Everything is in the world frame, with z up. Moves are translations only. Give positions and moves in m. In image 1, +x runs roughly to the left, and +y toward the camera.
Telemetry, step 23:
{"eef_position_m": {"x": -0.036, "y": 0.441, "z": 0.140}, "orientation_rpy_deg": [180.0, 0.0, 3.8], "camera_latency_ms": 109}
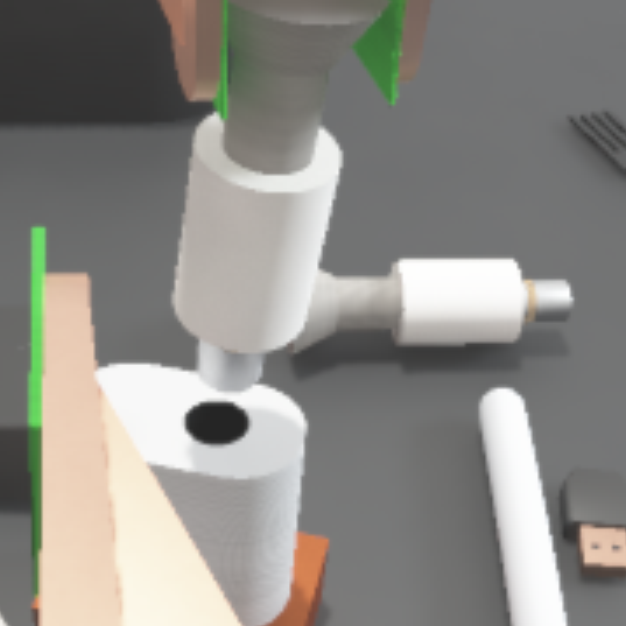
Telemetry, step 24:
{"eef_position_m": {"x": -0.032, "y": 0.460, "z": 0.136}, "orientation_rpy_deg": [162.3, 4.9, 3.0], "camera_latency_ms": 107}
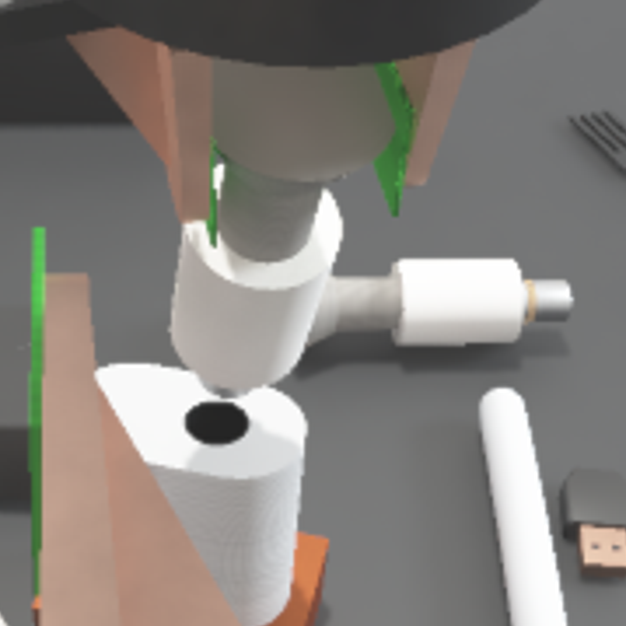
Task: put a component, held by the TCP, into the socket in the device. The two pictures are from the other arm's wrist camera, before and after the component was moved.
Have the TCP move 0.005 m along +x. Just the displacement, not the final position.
{"x": 0.005, "y": 0.000, "z": 0.000}
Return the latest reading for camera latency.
107 ms
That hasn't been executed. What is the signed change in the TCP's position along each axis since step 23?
{"x": 0.004, "y": 0.019, "z": -0.004}
